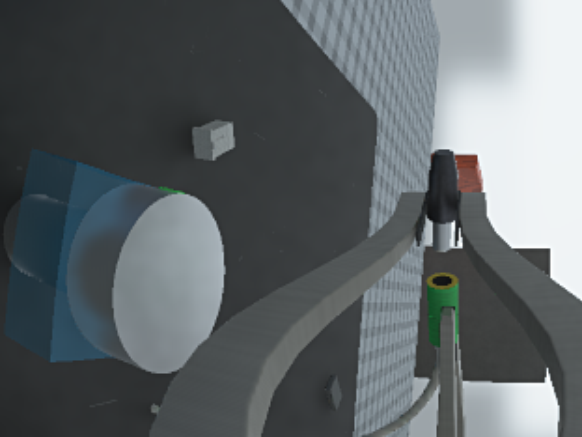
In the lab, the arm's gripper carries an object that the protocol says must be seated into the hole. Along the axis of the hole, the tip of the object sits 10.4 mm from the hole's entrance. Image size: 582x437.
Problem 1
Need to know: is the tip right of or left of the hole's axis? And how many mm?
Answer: left, 0.1 mm
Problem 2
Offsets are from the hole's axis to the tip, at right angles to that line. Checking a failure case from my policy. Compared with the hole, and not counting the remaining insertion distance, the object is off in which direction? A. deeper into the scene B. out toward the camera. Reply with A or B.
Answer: A
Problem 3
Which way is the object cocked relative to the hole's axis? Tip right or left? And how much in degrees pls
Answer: left, 2.3°
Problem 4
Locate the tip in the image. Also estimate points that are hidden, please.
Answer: (441, 249)
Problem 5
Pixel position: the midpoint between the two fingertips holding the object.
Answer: (443, 196)
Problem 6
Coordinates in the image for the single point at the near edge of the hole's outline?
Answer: (442, 286)
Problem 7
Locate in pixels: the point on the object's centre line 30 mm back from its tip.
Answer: (443, 157)
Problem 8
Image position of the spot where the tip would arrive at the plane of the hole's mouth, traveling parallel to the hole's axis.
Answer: (441, 277)
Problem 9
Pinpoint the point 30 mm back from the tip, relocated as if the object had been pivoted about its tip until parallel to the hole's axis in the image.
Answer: (439, 157)
